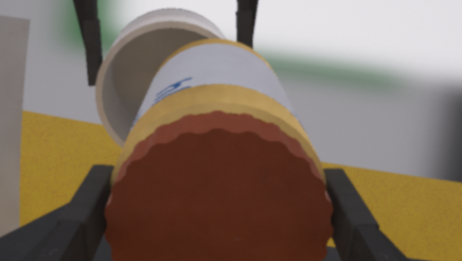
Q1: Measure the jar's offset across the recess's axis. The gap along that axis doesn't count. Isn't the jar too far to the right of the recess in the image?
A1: Yes
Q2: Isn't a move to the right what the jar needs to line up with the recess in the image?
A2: No
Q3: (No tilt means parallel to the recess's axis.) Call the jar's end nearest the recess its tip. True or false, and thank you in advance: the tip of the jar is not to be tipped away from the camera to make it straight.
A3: True
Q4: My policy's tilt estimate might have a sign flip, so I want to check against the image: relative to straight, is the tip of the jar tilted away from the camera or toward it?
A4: The tip is tilted away from the camera.
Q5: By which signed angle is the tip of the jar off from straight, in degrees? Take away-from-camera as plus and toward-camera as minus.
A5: +2°
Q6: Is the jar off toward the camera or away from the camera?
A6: away from the camera
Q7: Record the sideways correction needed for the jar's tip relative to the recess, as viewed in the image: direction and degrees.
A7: Left, 5°
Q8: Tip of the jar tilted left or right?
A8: Right
